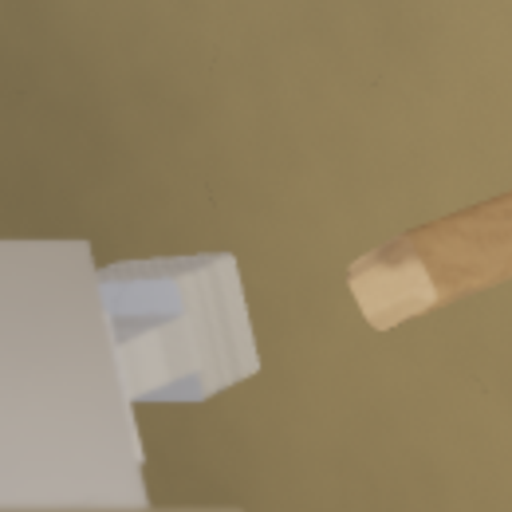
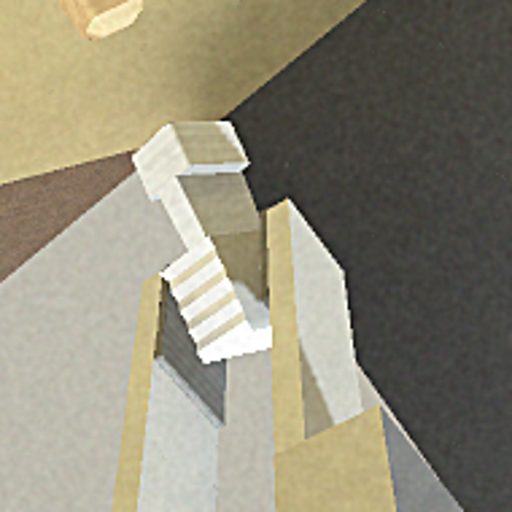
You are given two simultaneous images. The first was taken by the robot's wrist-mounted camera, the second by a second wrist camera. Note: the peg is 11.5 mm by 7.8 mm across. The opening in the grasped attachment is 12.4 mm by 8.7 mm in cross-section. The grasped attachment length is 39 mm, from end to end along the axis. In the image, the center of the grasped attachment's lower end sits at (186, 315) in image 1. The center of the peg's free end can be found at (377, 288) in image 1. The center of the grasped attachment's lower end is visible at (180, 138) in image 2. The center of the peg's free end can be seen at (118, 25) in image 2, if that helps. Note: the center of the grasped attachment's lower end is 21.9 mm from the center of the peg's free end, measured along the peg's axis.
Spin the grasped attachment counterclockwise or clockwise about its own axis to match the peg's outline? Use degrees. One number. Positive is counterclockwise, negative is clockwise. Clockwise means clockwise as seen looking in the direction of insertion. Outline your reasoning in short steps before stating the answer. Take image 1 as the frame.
Across its leading end, its midline runs from (172, 256) to (200, 373)
Matched to the peg, that would run from (156, 261) to (216, 369)
So it's rolled about 21° clockwise
Final answer: +21
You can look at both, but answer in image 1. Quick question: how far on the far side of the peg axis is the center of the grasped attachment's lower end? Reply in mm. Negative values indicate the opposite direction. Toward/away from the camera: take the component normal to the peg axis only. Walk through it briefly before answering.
Image 1: leading end at (186, 315), peg at (377, 288)
Image 2: leading end at (180, 138), peg at (118, 25)
Let g be the gap along the axis, d the offset away from image 1's camera, and s the offset downward in image 1
s ≈ -4.5 mm
In image 1 it looks 17.5 mm out along the axis: 0.8 g + 0.6 d + 0.01 s = 17.5
In image 2 it looks -2.6 mm across the axis (right is positive): 0.78 d + 0.62 s = -2.6
Solving: g = 21.7 mm, d = 0.2 mm
Final answer: +0.2
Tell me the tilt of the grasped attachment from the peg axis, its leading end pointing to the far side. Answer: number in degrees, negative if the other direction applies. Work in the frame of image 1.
+15
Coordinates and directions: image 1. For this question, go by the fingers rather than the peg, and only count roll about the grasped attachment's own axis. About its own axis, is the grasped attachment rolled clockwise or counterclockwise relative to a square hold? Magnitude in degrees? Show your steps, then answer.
Across its leading end, its midline runs from (172, 256) to (200, 373)
Square in the fingers, that would run from (190, 259) to (182, 369)
So it's rolled about 21° counterclockwise
Final answer: 21° counterclockwise
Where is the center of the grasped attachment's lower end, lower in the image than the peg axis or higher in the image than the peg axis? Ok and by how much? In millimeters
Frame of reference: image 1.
4.5 mm higher
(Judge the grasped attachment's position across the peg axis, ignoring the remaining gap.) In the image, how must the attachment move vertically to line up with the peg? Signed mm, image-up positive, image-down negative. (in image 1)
-4.5 mm
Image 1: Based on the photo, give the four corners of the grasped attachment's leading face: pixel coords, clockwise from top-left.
(114, 261), (235, 251), (263, 372), (141, 374)
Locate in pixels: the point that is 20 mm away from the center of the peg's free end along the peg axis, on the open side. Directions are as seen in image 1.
(220, 351)
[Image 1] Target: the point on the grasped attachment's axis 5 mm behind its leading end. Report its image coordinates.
(153, 330)
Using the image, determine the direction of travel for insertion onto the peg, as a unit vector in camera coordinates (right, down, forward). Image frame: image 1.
[0.87, -0.31, 0.39]
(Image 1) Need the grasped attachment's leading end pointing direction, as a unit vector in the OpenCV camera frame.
[0.73, -0.30, 0.62]
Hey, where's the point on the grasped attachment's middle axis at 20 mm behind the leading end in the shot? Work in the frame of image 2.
(226, 237)
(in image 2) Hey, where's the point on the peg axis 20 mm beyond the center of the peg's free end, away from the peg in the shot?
(184, 118)
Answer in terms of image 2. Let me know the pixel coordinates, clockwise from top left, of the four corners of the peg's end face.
(103, 27), (141, 9), (133, 23), (95, 41)
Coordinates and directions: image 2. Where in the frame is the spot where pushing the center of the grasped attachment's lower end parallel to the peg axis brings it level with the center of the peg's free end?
(110, 38)
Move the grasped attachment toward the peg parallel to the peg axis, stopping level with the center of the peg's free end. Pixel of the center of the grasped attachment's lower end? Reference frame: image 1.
(359, 248)
